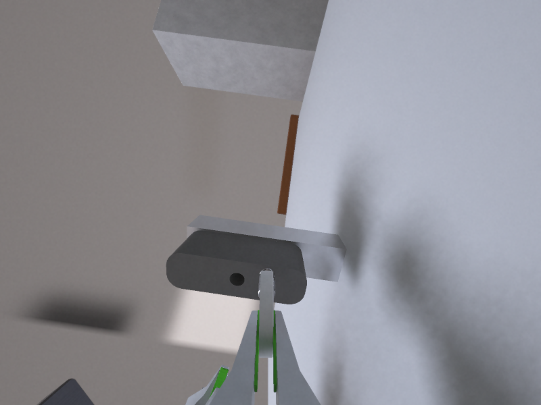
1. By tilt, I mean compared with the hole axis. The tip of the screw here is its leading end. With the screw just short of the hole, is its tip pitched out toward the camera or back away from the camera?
Back away from the camera
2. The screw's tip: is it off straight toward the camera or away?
Away, by 6°.
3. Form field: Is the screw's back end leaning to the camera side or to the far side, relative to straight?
The back end leans 6° to the camera side.
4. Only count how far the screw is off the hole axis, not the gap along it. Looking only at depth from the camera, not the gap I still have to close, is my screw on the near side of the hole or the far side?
It's on the near side.
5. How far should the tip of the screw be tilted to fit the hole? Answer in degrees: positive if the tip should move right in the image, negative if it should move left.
+2°
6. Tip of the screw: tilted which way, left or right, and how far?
2° to the left
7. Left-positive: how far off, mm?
-19.3 mm
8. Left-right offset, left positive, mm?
-19.3 mm
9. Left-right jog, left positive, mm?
19.3 mm
